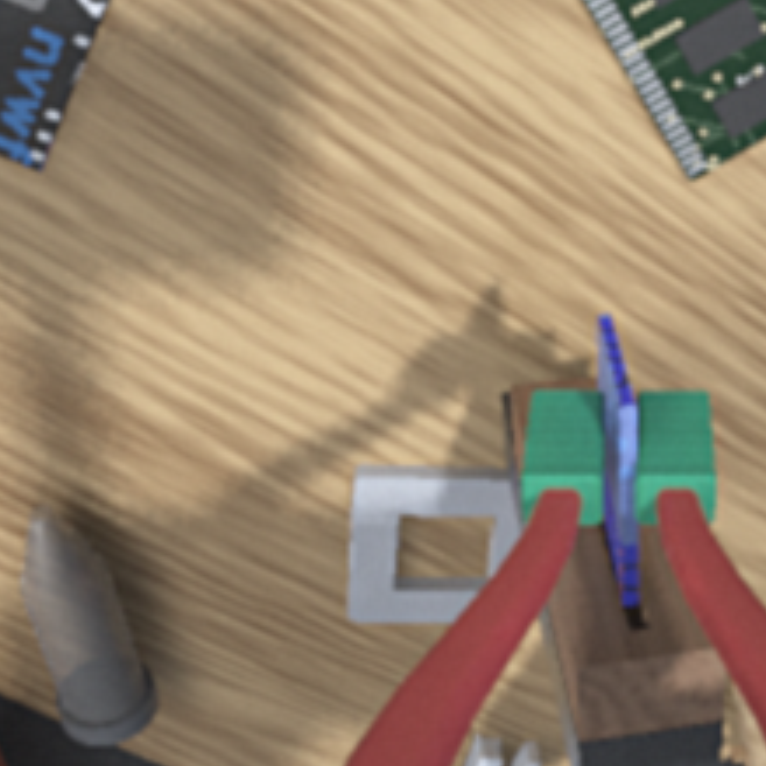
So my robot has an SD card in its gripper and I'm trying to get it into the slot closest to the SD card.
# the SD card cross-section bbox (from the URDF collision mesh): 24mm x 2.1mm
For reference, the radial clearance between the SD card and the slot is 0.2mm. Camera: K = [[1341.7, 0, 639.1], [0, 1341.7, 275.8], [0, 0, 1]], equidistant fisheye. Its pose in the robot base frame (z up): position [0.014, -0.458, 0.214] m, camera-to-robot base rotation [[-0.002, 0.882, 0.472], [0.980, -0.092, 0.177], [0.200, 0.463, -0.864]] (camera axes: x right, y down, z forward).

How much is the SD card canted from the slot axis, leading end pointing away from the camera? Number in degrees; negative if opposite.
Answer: -1
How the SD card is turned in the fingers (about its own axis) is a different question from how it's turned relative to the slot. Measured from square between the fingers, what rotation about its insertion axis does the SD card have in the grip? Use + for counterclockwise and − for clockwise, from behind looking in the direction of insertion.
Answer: 8°
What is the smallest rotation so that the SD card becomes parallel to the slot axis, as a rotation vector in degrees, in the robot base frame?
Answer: [0, 1, 0]
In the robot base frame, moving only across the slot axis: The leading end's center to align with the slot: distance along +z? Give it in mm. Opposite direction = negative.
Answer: 2.9
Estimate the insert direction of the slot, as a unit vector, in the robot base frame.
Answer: [1.00, 0.00, 0.00]
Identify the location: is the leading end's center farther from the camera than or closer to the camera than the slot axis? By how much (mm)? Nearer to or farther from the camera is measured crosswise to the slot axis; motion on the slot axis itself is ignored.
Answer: farther, 2.9 mm
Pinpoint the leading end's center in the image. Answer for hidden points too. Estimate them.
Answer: (619, 550)
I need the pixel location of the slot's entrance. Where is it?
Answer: (622, 571)
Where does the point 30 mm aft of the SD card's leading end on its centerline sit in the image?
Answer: (615, 370)
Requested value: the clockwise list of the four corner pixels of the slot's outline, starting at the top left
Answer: (598, 520), (614, 518), (648, 628), (630, 630)
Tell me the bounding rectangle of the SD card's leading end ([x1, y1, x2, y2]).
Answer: [601, 500, 638, 606]
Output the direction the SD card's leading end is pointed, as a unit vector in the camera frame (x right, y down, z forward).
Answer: [0.01, 0.89, 0.46]
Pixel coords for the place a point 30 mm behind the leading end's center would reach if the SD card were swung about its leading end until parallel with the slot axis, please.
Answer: (617, 372)
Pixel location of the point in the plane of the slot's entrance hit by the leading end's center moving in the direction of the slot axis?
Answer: (619, 558)
